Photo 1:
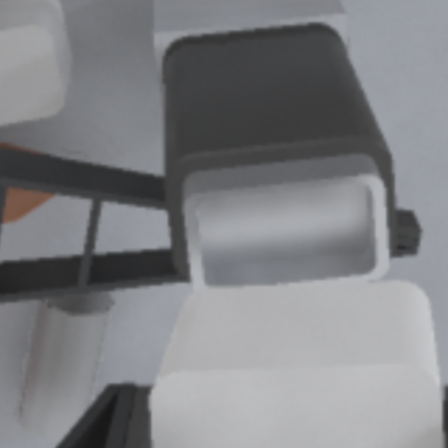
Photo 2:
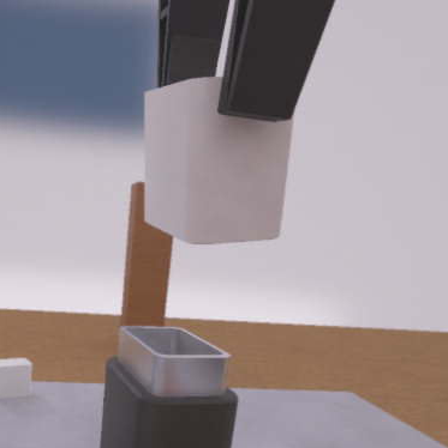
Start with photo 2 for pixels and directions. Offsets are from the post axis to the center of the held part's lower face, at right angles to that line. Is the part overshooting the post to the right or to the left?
right

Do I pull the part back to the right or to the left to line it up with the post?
left

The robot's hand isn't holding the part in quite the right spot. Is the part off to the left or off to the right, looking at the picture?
It's off to the right.

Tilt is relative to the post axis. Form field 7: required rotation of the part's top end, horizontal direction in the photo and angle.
Right, 4°

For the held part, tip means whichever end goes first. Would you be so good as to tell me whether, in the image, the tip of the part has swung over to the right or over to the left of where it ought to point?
It has swung 4° over to the right.

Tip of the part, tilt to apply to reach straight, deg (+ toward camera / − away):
10°

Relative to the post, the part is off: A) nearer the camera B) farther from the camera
B
